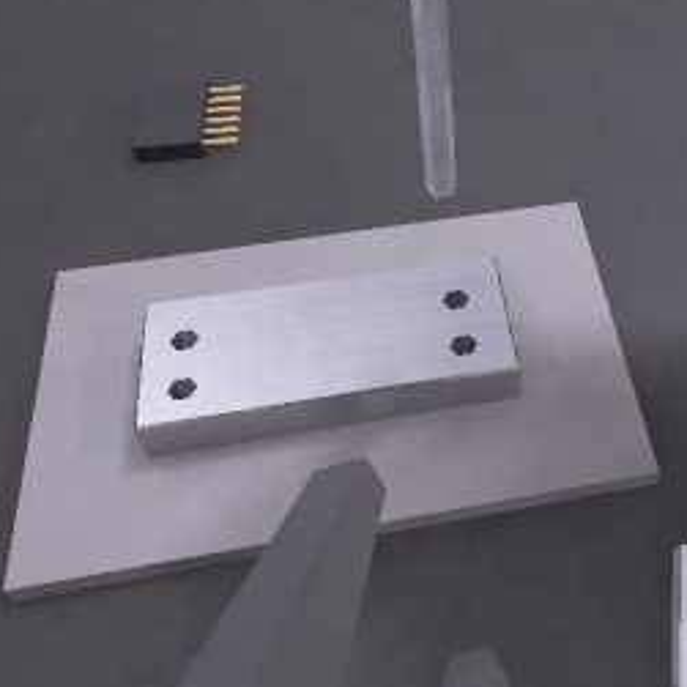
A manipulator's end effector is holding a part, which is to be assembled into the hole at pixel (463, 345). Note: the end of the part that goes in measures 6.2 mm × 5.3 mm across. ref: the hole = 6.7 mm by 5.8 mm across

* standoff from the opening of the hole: 43.1 mm
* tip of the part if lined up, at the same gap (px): x=448, y=211
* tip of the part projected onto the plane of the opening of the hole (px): x=457, y=323
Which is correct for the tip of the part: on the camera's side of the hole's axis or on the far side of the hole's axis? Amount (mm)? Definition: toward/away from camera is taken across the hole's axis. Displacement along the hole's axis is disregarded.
6.9 mm to the far side
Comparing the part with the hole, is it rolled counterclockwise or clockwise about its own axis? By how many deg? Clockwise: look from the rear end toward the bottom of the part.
Hard to tell from this view: probably between 24.0° clockwise and 7.0° counterclockwise. A closer look or another angle would help.
